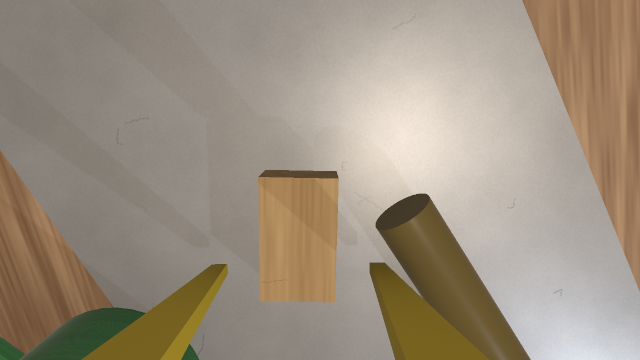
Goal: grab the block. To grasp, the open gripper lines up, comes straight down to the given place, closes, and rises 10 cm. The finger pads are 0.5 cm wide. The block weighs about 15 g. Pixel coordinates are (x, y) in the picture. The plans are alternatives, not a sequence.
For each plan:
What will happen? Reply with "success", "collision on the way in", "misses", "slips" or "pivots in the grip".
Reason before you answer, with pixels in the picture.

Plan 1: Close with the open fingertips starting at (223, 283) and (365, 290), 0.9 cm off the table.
Way in: clear.
The fingers overlap it by 0.8 cm from their tips.
Width at the pads: 2.9 cm
Once gripped, the pads press on it head-on.
Weight: about 15 g
Center of mass: (299, 234), 2.4 cm horizontally from the middle of where it's gripped
The pads can hold that.
Answer: success

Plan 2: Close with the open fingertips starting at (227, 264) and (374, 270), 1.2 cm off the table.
Way in: clear.
The fingers overlap it by 0.5 cm from their tips.
Width at the pads: 2.9 cm
Once gripped, the pads press on it head-on.
Weight: about 15 g
Center of mass: (299, 234), 1.3 cm horizontally from the middle of where it's gripped
The pads can hold that.
Answer: success

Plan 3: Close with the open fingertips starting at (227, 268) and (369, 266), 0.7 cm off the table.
Way in: clear.
The fingers overlap it by 1.0 cm from their tips.
Width at the pads: 2.9 cm
Once gripped, the pads press on it head-on.
Weight: about 15 g
Center of mass: (299, 234), 1.5 cm horizontally from the middle of where it's gripped
The pads can hold that.
Answer: success

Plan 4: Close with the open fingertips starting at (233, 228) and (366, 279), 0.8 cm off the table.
Way in: clear.
The fingers overlap it by 1.0 cm from their tips.
Width at the pads: 3.3 cm
Once gripped, the pads press on it about 20° from head-on.
Weight: about 15 g
Center of mass: (299, 234), 0.9 cm horizontally from the middle of where it's gripped
The pads can hold that.
Answer: success

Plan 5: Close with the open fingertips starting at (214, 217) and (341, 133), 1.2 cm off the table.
Way in: clear.
The fingers overlap it by 0.5 cm from their tips.
They meet a corner or a slope.
That's too steep for friction to hold.
Answer: slips

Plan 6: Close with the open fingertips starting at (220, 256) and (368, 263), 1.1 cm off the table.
Way in: clear.
The fingers overlap it by 0.6 cm from their tips.
Width at the pads: 2.9 cm
Once gripped, the pads press on it head-on.
Weight: about 15 g
Center of mass: (299, 234), 1.0 cm horizontally from the middle of where it's gripped
The pads can hold that.
Answer: success
